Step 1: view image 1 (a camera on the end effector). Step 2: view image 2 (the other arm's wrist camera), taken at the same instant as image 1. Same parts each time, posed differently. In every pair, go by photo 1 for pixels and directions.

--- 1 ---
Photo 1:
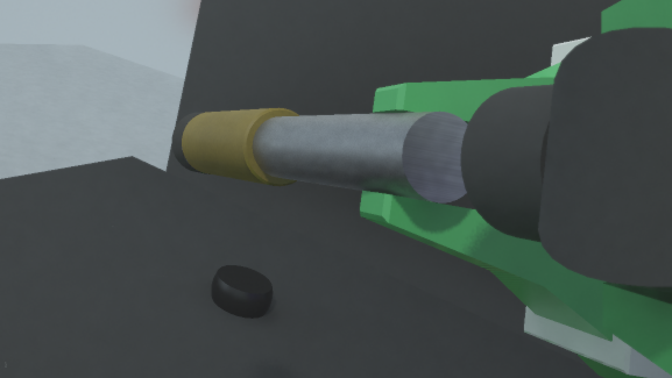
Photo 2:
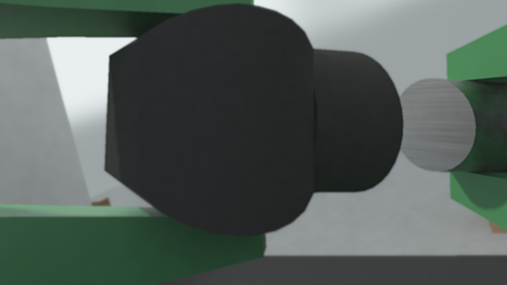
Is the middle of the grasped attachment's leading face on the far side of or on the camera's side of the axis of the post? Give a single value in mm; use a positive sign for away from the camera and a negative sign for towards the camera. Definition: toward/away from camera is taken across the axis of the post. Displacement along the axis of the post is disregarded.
0.4
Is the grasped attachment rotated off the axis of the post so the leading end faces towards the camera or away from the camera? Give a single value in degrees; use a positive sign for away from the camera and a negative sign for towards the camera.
0
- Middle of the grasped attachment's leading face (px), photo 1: [523, 161]
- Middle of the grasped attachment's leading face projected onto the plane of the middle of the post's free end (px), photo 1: [443, 156]
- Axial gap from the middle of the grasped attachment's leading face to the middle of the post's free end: 16.5 mm

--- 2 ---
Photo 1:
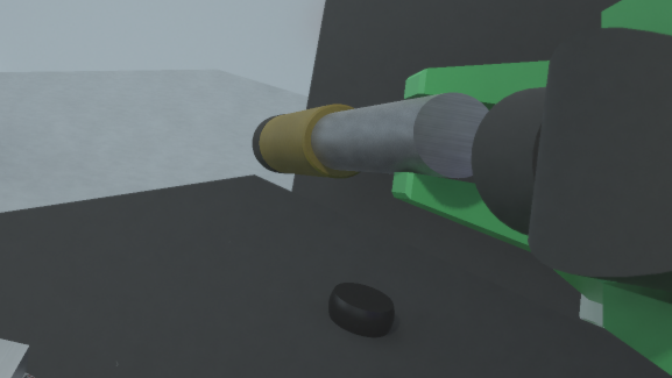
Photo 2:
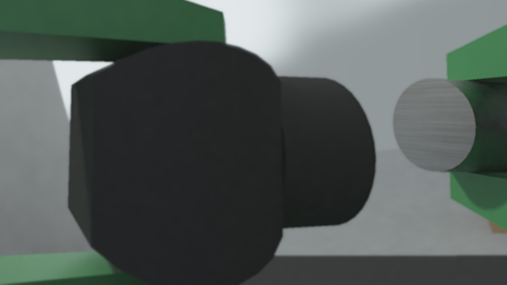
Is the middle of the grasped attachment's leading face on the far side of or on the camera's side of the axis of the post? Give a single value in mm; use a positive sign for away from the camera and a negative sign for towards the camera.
0.7
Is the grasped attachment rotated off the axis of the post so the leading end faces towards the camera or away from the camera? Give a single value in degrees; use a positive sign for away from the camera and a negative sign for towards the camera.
-1
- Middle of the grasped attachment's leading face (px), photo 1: [543, 162]
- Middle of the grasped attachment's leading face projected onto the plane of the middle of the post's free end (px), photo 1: [461, 160]
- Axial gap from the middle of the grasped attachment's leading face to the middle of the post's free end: 22.4 mm

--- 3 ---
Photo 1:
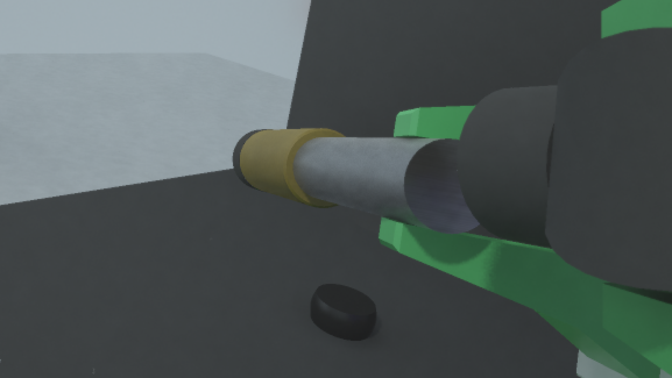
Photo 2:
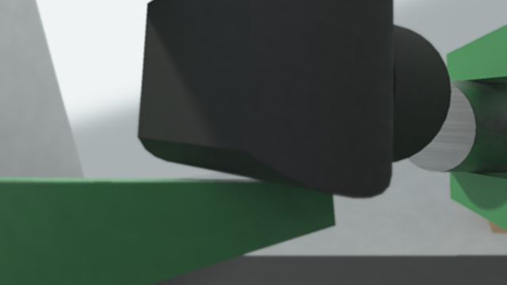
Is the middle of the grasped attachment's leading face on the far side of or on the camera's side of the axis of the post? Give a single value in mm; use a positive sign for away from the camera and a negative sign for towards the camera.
2.2
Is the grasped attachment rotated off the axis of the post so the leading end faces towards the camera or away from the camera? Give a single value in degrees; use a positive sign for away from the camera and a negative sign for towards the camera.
-17
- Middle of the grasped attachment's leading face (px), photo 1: [513, 163]
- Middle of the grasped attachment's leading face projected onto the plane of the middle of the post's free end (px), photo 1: [464, 160]
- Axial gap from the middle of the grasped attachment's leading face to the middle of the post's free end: 12.7 mm
